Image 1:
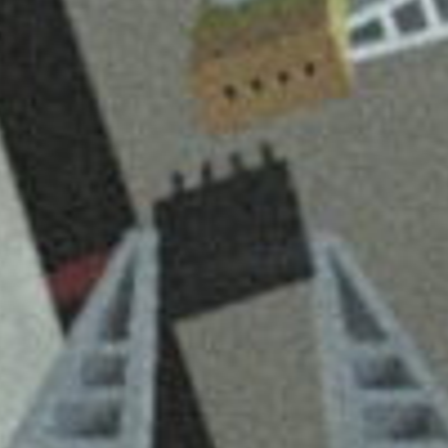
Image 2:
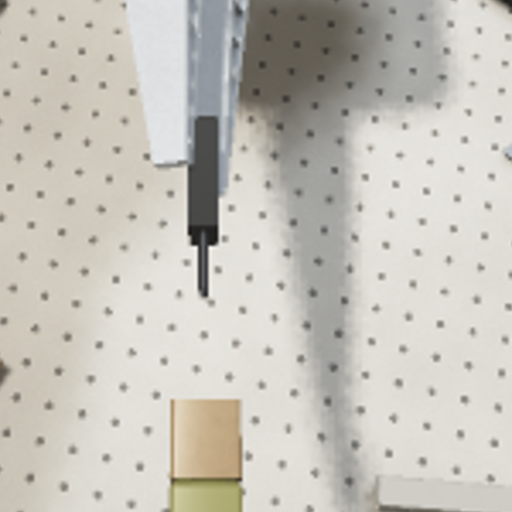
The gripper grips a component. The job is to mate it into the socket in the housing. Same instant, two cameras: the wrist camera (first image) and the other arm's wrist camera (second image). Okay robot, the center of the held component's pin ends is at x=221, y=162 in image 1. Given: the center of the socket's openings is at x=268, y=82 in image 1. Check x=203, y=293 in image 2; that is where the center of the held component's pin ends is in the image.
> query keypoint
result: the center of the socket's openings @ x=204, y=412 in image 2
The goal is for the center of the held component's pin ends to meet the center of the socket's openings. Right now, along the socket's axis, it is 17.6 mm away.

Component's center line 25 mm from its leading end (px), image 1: x=236, y=279
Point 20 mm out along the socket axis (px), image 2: x=204, y=267
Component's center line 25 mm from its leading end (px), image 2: x=203, y=131
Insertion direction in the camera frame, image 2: [-0.01, 0.87, -0.50]
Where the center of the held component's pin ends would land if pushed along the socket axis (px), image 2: x=203, y=418
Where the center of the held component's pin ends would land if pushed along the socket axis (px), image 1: x=229, y=94
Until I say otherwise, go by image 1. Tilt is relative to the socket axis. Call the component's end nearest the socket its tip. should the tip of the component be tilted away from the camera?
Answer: no
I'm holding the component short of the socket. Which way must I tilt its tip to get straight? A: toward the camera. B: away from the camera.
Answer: A
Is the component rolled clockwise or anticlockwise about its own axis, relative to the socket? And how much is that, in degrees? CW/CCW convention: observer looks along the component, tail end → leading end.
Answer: Clockwise, 1°
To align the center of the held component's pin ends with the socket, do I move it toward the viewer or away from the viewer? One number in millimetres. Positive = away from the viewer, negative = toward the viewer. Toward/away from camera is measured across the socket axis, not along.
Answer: -2.2
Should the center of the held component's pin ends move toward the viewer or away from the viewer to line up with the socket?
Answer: Toward
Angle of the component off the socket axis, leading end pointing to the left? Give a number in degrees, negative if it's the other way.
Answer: 7
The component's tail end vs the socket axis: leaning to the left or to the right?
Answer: Right
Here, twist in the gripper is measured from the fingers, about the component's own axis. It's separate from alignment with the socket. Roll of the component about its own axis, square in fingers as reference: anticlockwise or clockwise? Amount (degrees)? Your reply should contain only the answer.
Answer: Anticlockwise, 17°
